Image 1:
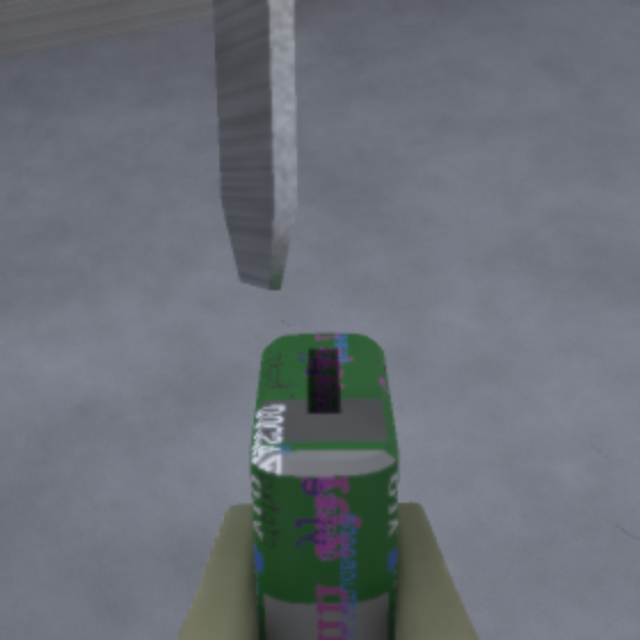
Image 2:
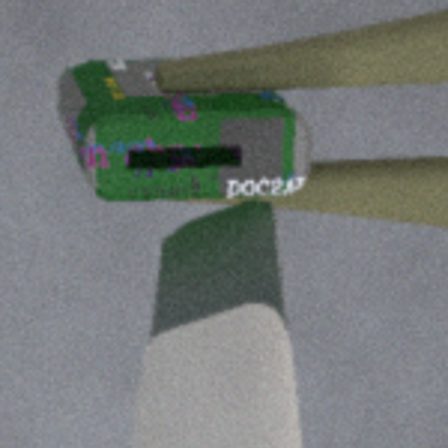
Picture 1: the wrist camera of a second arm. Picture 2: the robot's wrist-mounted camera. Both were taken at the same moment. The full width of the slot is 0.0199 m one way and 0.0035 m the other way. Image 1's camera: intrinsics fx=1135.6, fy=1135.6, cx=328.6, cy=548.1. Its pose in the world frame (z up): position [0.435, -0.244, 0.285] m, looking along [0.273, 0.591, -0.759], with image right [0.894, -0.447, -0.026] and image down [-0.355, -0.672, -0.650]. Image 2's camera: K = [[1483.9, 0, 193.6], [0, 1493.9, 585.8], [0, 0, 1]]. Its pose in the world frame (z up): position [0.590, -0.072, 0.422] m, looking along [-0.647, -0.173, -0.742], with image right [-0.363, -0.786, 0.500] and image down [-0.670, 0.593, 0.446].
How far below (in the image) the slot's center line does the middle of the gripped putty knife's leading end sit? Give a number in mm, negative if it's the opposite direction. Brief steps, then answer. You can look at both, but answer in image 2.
Tip at (219, 213), slot at (184, 157)
Gap along the axis ≈ 11.6 mm
Pushed straight in, it lands at (207, 195)
Its miss has a component of 38.1 px toward the bottom of the picture
Scale that way ≈ 5.91 px/mm
Offset = 38.1 / 5.91 = 6.4 mm
=> 6.4
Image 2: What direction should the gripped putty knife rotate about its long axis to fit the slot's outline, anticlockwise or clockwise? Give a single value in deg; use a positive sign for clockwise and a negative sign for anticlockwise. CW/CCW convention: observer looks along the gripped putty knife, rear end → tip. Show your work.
Across its tip, its midline runs from (190, 223) to (249, 203)
Matched to the slot, that would run from (188, 213) to (250, 213)
So it's rolled about 20° anticlockwise
=> 20
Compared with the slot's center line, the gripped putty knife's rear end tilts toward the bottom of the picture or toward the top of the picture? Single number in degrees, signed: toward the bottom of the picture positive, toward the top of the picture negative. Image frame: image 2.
0
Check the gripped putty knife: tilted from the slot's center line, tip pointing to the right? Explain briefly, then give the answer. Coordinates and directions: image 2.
Tip at (219, 213)
50 mm back along its center line: (218, 315)
If it were straight, that would be at (287, 313)
The difference has a component of 68.3 px to the left
At about 7.17 px/mm, that's 68.3 / 7.17 = 9.5 mm
Its rear end leans asin(9.5 / 50) = 11° that way, so its tip points to the right
=> Yes
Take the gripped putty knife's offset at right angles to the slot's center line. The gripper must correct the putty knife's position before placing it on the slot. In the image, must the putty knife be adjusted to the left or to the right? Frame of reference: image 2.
To the left
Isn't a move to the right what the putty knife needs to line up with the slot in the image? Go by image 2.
No
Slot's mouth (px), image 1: (323, 378)
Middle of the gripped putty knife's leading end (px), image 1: (259, 285)
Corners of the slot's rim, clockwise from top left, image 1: (308, 348), (338, 348), (341, 413), (306, 413)
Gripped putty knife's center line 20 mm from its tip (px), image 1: (252, 74)
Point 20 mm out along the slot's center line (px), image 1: (321, 192)
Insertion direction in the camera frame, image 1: [0.01, 0.87, 0.49]
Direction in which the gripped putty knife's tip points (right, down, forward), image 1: [0.01, 0.95, 0.31]
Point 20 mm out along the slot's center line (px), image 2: (205, 188)
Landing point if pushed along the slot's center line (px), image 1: (263, 392)
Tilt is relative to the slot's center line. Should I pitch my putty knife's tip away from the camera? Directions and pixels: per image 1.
Yes.
